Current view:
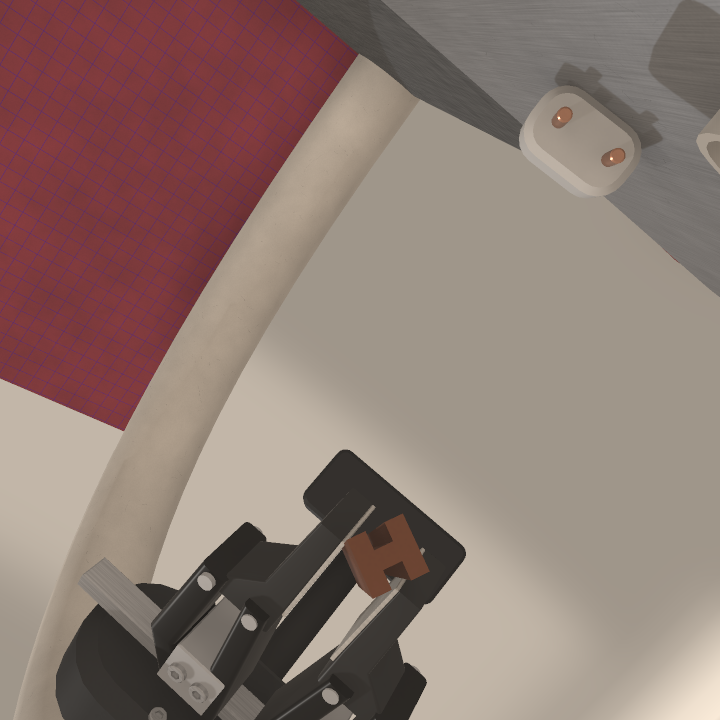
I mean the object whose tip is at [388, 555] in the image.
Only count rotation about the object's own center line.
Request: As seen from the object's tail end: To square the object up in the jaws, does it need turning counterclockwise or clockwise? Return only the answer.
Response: Clockwise
